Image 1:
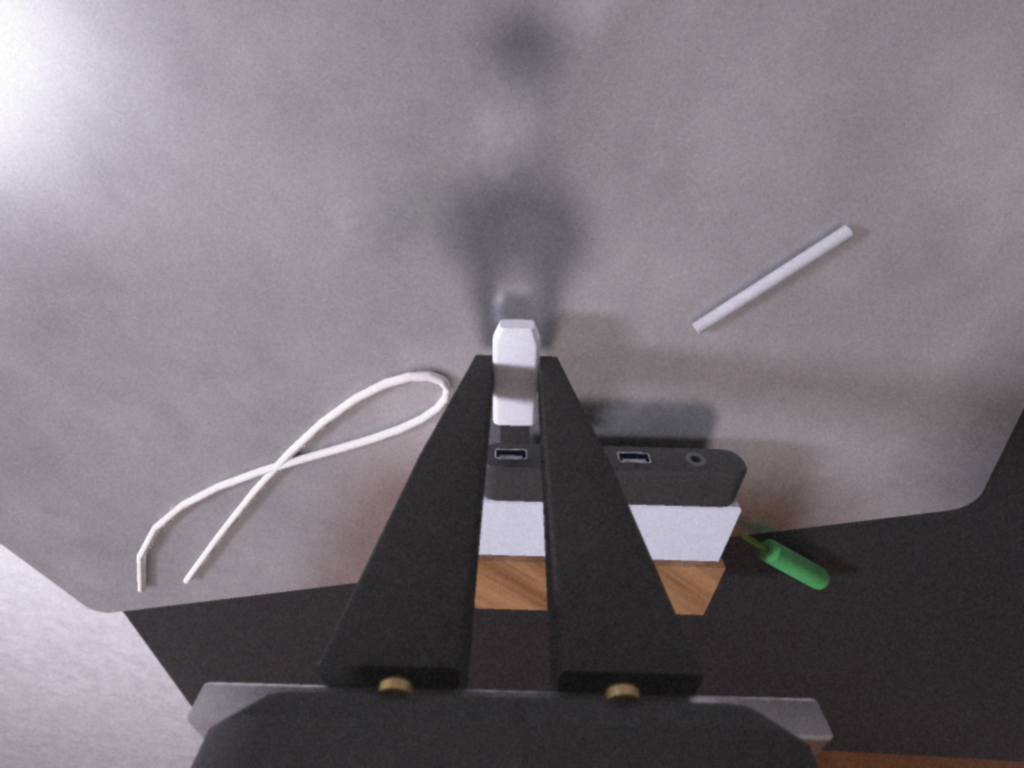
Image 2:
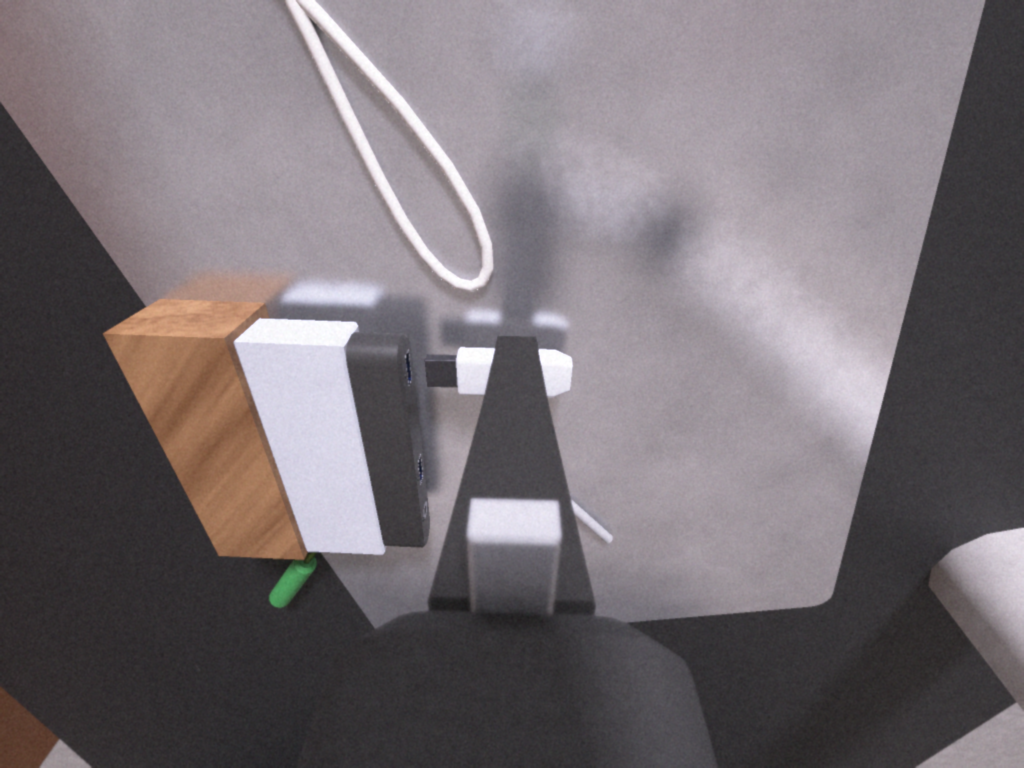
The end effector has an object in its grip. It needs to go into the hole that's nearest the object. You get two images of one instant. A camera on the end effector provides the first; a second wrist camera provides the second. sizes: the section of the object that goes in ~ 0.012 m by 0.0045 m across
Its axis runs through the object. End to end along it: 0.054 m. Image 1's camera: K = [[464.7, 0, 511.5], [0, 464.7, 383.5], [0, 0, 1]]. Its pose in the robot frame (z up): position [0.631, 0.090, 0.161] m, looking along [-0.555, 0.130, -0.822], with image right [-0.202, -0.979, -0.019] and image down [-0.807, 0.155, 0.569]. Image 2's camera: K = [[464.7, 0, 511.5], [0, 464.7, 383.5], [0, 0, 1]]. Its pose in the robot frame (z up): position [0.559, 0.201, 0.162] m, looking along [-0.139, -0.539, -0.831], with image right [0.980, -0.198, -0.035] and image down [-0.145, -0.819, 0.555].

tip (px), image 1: (514, 441)
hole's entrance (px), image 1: (510, 453)
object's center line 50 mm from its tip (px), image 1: (516, 333)
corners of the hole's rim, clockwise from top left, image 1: (496, 449), (525, 450), (525, 458), (495, 457)
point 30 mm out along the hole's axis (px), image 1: (512, 396)
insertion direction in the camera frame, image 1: [-0.02, 0.82, 0.57]
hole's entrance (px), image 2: (408, 368)
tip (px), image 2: (426, 370)
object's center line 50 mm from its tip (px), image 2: (559, 374)
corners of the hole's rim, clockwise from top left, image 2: (408, 349), (411, 378), (408, 385), (405, 356)
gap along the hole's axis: 0.0066 m
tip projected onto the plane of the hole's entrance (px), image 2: (409, 370)
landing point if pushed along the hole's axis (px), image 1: (514, 452)
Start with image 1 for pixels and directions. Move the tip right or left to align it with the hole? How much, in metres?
left, 0.0014 m
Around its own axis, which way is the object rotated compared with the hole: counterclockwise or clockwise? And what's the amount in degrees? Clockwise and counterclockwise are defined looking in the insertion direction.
0°
